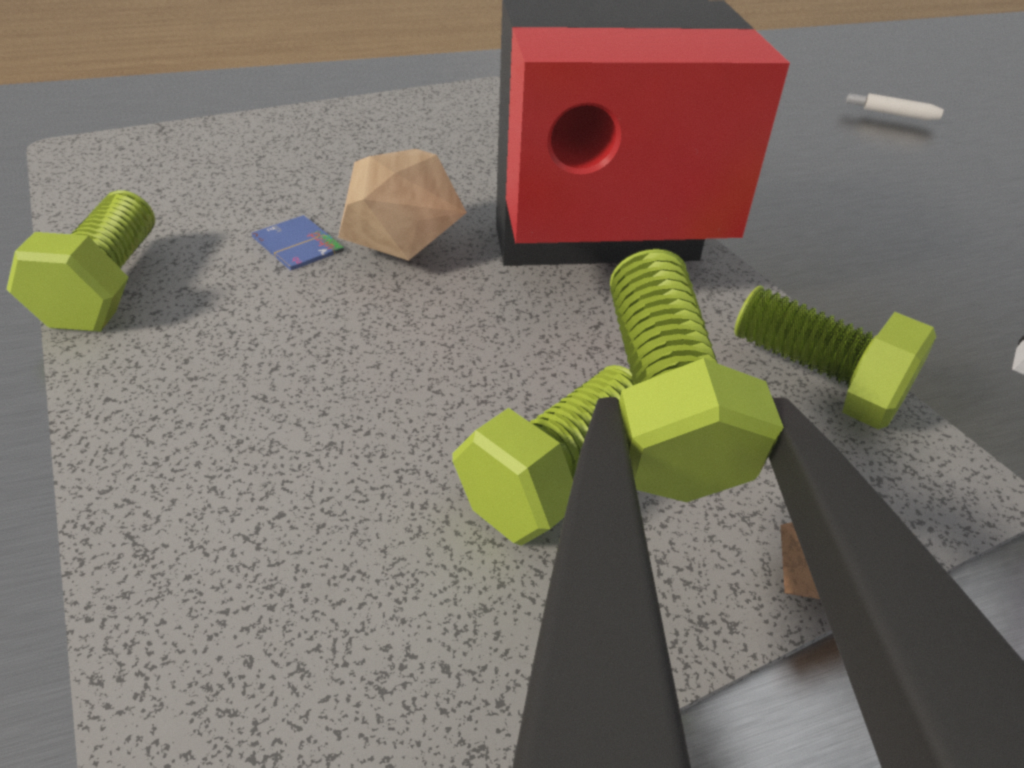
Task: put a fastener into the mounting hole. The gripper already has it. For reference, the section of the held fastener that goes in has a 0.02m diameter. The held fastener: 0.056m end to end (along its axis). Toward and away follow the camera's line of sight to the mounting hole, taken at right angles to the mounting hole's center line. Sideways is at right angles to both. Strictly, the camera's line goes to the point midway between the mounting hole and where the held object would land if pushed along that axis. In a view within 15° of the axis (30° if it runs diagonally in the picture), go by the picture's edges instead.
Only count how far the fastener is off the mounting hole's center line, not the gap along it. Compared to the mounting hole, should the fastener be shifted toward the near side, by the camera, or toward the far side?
Toward the near side, 5.9 mm.

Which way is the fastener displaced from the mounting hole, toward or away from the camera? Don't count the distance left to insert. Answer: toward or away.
away

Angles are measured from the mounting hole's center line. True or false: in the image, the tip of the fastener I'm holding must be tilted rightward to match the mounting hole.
False

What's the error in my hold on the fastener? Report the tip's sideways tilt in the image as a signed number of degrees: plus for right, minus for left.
5.0°

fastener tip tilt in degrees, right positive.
5.0

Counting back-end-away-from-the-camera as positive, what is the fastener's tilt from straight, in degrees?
8.5 degrees

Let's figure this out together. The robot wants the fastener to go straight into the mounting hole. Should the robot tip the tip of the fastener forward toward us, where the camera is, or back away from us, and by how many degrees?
Back away from us, 8.5 degrees.

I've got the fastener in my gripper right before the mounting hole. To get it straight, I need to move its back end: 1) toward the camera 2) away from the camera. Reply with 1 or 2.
1

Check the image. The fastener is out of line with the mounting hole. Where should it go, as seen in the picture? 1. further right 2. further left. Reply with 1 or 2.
2
